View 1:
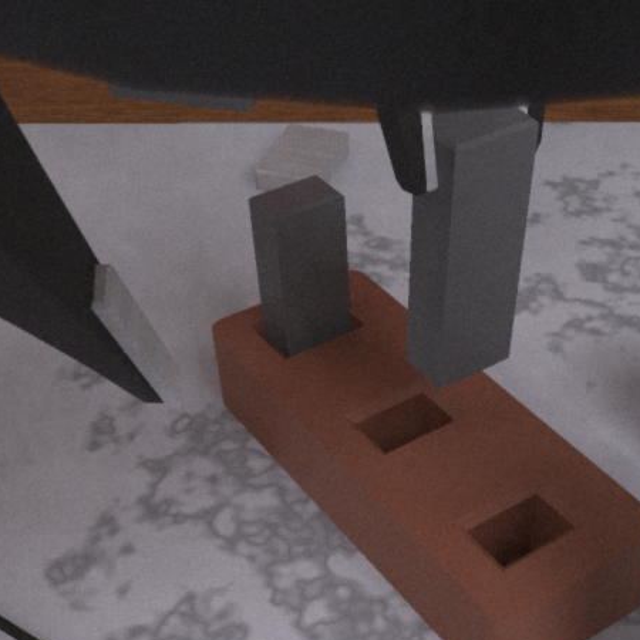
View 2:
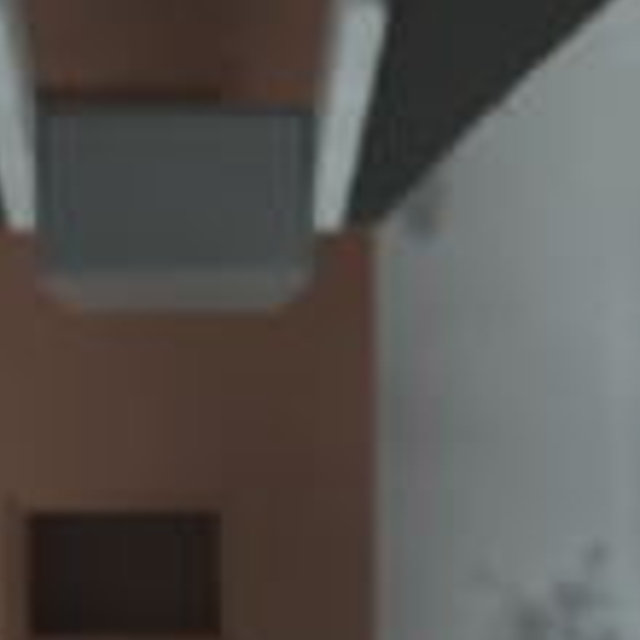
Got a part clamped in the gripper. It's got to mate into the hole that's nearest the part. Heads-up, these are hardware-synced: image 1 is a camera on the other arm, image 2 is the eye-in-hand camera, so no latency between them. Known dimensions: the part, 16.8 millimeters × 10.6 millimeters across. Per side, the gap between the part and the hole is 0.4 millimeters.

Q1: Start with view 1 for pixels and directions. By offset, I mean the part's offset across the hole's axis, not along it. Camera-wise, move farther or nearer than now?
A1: Farther

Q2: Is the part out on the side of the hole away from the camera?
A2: No

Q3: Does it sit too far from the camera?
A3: No.

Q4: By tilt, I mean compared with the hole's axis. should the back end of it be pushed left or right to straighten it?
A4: left

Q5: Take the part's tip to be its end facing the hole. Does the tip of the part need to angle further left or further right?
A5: Further right

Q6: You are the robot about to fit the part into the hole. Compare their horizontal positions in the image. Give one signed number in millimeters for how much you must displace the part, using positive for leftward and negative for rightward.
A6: +10.4 mm

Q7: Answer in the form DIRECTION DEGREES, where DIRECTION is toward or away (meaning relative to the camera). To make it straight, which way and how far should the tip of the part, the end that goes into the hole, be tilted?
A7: toward 2.6

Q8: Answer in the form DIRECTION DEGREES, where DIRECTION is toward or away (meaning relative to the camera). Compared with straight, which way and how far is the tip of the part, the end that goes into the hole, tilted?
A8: away 2.6

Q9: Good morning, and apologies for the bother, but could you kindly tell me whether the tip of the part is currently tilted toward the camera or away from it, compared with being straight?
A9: Away
